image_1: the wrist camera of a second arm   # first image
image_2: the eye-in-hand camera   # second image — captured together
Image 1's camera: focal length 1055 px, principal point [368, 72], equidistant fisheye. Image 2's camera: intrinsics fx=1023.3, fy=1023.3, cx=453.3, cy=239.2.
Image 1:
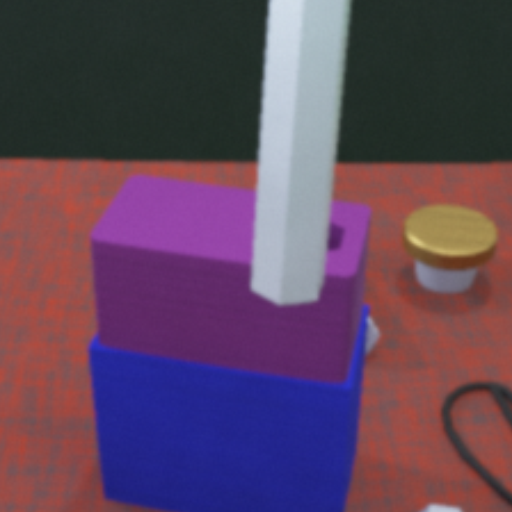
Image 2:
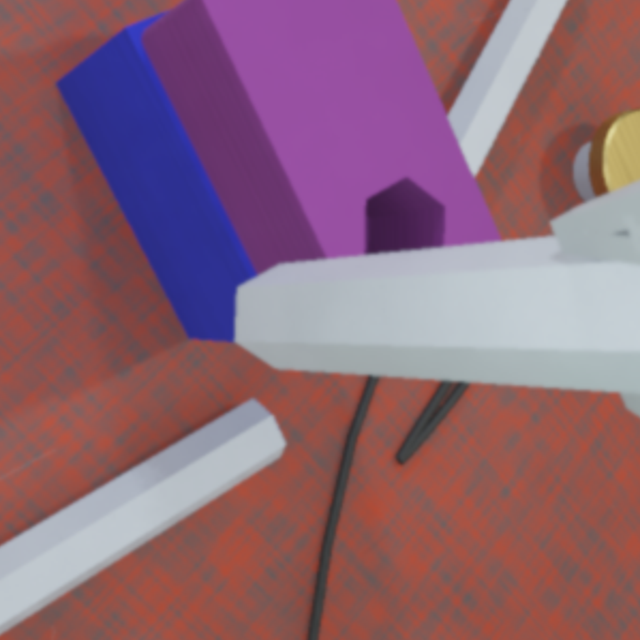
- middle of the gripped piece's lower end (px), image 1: [287, 287]
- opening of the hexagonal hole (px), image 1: [309, 234]
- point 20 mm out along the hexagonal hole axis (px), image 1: [312, 175]
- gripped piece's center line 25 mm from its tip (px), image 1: [294, 203]
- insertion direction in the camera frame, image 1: [-0.07, 0.92, 0.39]
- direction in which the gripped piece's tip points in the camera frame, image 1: [-0.10, 0.94, 0.33]
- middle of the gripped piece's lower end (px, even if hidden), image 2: [275, 316]
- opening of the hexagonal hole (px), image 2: [405, 229]
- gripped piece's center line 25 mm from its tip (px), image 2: [343, 314]
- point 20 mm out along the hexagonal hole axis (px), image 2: [457, 223]
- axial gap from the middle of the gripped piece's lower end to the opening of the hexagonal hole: 5.9 mm
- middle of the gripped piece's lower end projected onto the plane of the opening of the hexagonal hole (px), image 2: [263, 315]
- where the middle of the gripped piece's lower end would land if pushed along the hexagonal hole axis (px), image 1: [286, 306]
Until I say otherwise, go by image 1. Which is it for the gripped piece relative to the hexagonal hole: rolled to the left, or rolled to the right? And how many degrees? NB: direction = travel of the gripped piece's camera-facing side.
1° left
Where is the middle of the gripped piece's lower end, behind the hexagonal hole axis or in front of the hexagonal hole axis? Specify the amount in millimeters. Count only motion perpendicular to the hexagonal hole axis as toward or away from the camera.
37.0 mm in front
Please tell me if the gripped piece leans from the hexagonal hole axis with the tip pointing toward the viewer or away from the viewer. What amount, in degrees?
4° toward
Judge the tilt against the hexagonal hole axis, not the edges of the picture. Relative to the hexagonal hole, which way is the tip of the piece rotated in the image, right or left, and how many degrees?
Left, 2 degrees
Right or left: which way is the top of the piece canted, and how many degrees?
Right, 2 degrees
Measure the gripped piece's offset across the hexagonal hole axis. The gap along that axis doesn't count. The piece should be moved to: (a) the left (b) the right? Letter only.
b
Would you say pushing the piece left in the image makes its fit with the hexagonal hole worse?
Yes
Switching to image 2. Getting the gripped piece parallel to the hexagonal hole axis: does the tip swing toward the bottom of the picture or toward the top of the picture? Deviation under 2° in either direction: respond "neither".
neither
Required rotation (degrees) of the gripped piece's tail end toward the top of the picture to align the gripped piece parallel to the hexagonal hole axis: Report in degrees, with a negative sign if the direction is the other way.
0
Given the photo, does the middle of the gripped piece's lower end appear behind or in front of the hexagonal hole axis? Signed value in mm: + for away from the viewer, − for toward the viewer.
-33.9
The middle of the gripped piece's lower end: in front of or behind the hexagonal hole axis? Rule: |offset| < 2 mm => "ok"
in front
